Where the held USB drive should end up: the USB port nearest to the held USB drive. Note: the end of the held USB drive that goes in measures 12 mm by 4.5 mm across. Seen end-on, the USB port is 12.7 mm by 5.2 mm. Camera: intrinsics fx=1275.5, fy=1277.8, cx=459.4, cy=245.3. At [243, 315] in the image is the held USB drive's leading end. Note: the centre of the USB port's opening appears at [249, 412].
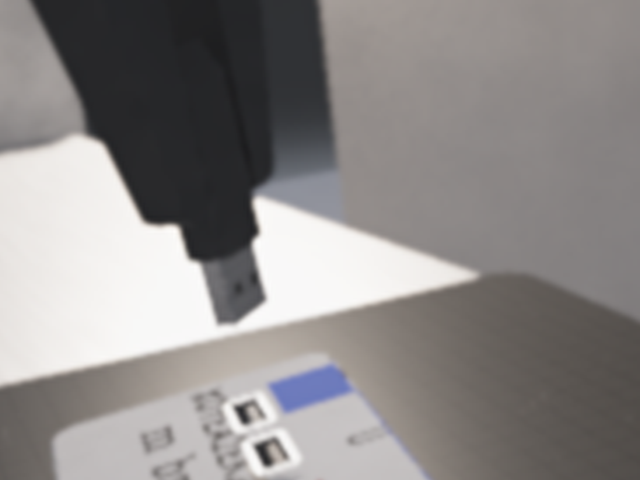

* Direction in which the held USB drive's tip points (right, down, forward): [0.20, 0.95, 0.26]
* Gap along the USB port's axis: 17.3 mm
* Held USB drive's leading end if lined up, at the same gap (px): [225, 321]
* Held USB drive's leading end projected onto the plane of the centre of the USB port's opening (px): [266, 406]

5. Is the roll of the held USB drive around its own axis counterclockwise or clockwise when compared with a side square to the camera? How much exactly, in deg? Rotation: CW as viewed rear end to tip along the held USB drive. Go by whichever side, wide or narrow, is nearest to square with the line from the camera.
34° clockwise

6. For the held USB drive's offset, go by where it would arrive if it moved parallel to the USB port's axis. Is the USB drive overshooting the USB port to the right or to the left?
right

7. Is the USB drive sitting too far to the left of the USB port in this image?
No

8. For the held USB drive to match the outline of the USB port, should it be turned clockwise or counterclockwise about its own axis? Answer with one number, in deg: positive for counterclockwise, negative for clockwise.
40

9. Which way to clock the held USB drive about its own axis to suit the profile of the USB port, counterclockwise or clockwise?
Counterclockwise

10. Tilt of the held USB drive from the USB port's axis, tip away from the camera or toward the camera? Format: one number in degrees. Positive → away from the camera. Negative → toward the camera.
-2

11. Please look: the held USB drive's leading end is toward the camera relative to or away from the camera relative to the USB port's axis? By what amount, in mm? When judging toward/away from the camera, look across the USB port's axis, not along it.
0.5 mm away
